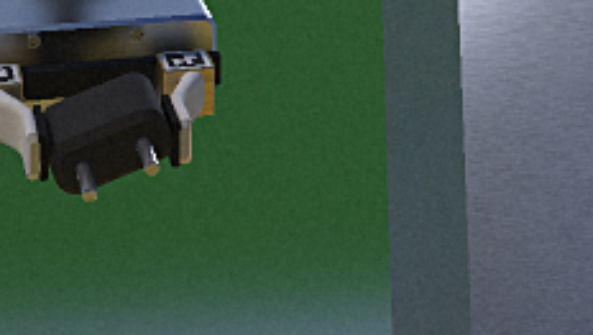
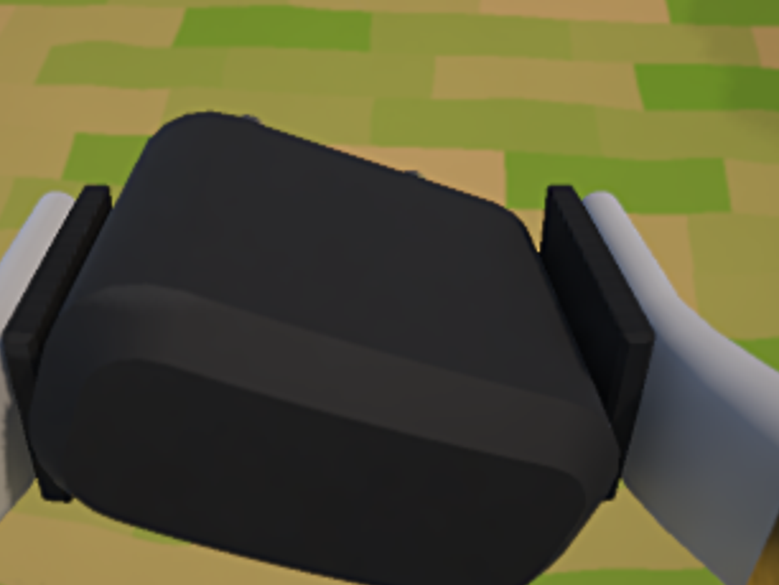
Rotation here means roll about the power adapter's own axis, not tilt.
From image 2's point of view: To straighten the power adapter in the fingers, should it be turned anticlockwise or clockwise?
anticlockwise

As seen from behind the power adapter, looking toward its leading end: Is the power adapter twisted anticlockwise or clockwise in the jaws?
clockwise
